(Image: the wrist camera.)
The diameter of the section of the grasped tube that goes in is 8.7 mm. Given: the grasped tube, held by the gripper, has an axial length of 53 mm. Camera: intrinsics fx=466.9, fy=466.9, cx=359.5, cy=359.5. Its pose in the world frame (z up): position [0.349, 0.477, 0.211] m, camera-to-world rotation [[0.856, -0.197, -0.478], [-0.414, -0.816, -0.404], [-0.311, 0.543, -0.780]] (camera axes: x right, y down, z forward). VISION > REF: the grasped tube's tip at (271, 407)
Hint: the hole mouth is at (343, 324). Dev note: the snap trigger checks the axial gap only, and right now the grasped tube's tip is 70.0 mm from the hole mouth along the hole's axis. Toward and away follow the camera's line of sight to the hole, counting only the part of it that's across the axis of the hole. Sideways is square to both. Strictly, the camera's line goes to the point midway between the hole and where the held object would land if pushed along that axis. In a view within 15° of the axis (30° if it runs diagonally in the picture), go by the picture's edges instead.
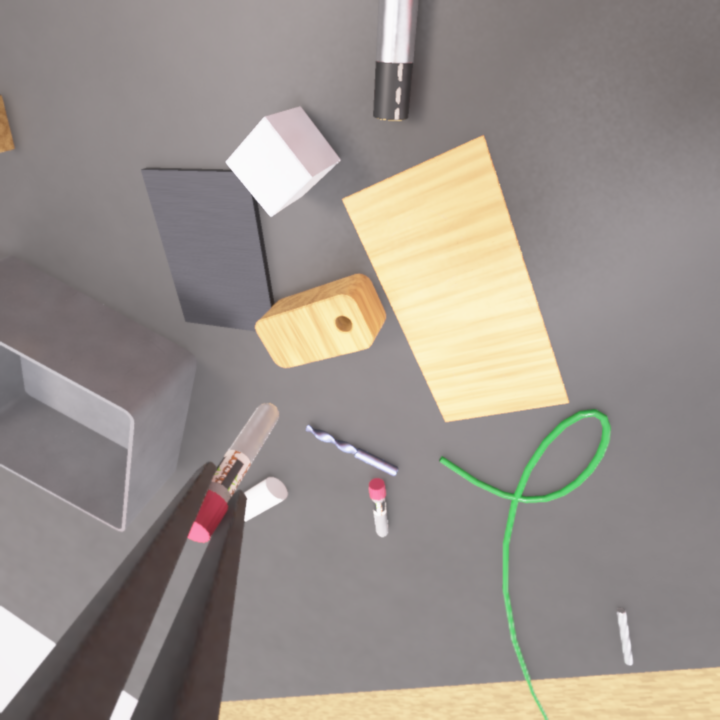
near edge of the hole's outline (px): (347, 318)

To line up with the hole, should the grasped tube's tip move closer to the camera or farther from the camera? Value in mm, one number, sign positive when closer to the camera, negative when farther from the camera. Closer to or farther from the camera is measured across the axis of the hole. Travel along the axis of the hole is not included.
-1.0

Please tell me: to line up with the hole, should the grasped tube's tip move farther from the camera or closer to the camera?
farther

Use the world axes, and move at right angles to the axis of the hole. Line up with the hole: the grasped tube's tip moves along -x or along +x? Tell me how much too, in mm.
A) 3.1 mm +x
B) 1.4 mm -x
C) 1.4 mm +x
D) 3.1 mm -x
C

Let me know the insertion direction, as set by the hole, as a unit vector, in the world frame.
[0.00, 0.00, -1.00]

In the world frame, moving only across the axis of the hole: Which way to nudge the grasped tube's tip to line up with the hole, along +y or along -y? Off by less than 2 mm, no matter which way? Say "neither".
-y

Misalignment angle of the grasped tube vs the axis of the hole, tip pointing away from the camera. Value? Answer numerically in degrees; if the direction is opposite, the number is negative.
-0.9

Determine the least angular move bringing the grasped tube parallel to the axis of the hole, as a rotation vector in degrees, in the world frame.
[-3, -1, 0]
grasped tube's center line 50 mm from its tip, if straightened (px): (192, 515)

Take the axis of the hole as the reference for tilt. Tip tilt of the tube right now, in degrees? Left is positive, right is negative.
+2.7°

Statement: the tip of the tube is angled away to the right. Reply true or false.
false
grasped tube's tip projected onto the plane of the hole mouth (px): (337, 318)

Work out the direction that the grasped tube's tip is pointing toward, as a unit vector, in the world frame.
[-0.01, 0.05, -1.00]
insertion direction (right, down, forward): [0.31, -0.54, 0.78]
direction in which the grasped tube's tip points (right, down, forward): [0.28, -0.58, 0.77]
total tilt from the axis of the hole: 2.8 degrees
